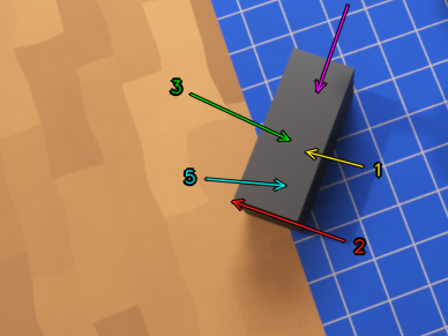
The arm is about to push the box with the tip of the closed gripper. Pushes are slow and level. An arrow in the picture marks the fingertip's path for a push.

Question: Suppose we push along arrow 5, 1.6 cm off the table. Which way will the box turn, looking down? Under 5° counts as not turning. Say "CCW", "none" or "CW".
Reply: CCW
